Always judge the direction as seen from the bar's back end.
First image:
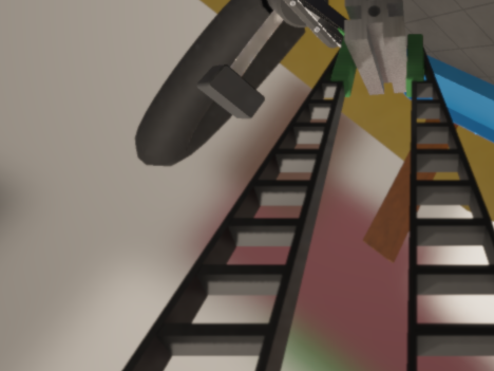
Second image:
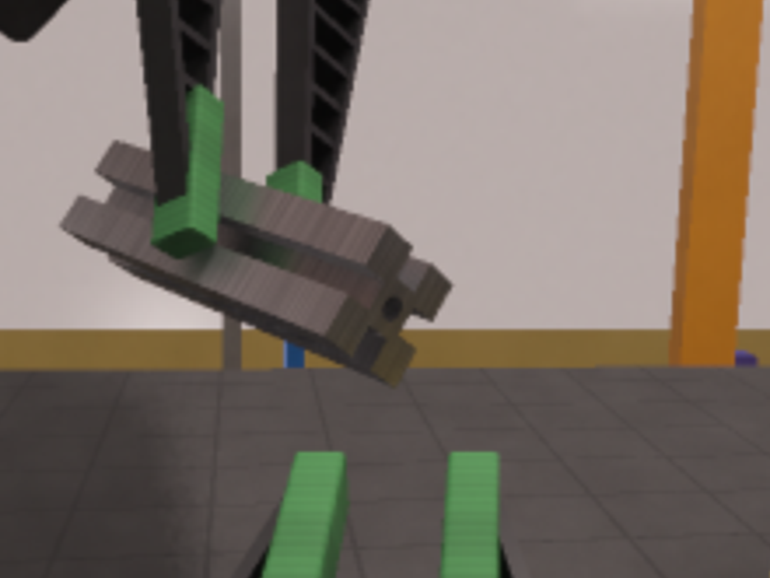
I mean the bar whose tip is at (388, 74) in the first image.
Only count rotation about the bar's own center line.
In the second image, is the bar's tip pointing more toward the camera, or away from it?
toward
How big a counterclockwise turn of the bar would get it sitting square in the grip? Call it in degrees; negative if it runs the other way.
-5
